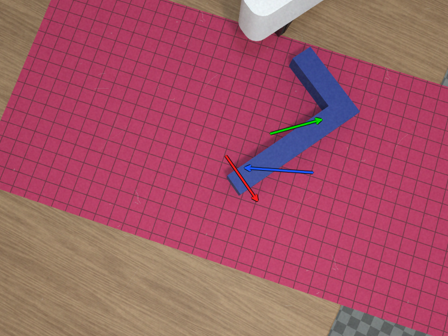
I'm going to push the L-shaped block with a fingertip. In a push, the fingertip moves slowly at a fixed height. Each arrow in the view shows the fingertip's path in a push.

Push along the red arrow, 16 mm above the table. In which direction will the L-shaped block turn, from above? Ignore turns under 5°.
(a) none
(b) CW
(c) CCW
c
